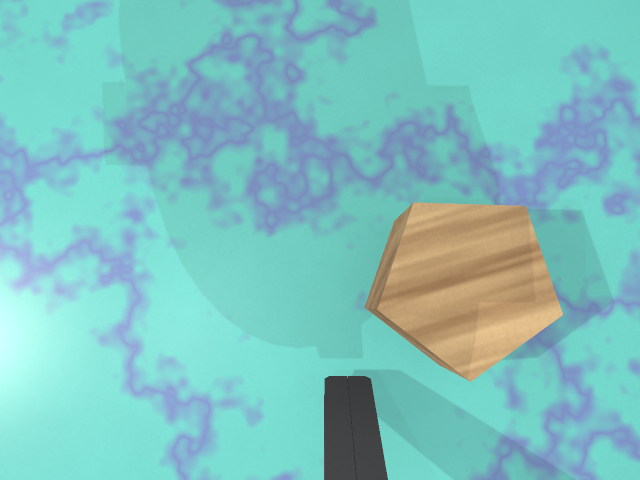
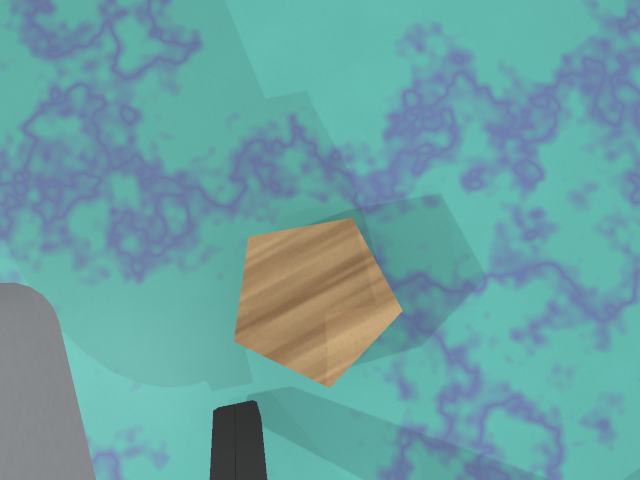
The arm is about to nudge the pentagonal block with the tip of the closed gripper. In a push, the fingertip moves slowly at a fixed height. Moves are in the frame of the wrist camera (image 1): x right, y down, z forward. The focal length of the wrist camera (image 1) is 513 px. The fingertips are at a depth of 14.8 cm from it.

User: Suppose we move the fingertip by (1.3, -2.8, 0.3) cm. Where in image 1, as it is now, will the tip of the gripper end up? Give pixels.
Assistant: (390, 285)

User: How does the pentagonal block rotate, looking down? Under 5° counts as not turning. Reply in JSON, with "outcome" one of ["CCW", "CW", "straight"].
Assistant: {"outcome": "CW"}
